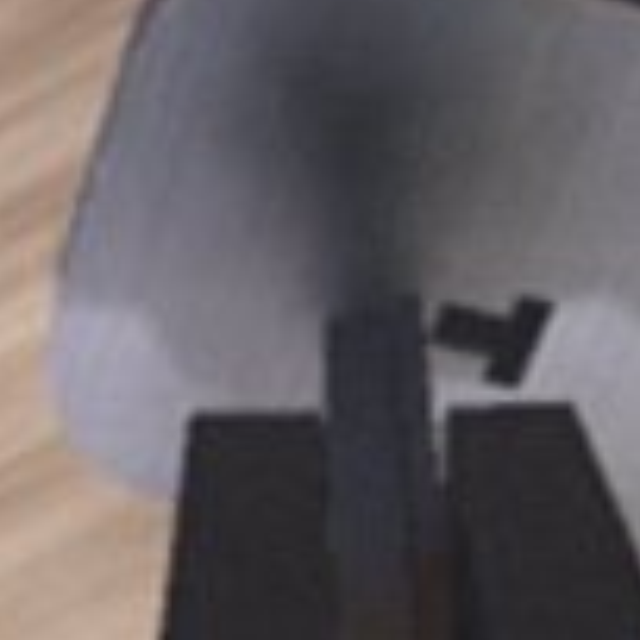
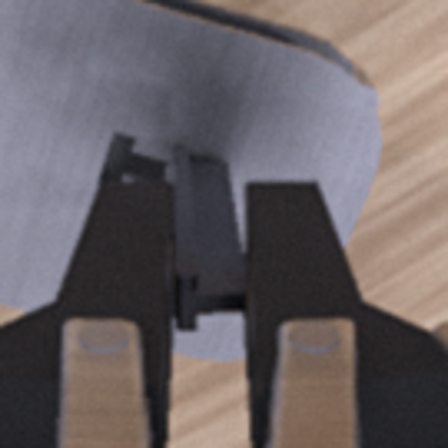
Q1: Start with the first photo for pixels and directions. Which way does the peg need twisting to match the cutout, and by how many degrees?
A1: Clockwise, 17.9°
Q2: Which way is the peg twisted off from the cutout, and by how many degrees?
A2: Counterclockwise, 17.9°
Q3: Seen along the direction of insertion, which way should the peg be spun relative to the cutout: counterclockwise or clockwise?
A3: It should be spun clockwise.
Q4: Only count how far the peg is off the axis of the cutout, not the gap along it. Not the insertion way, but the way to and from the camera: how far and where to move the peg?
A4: 2.2 mm farther from the camera
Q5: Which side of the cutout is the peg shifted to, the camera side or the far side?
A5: The camera side, 2.2 mm.
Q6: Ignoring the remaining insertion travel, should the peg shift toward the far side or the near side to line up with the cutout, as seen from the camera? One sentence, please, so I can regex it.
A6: It should shift toward the far side.
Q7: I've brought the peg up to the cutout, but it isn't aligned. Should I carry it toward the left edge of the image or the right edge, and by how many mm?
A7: The right edge, 9.1 mm
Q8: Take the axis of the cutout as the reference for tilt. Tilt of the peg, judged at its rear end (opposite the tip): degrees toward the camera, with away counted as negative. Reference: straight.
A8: -2.3°
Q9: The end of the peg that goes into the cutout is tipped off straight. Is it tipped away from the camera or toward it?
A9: toward
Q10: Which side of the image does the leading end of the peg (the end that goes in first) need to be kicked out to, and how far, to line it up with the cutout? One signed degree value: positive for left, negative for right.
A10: 1.6°
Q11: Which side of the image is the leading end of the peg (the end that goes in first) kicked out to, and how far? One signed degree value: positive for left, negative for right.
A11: -1.6°
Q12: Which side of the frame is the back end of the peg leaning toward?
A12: Left
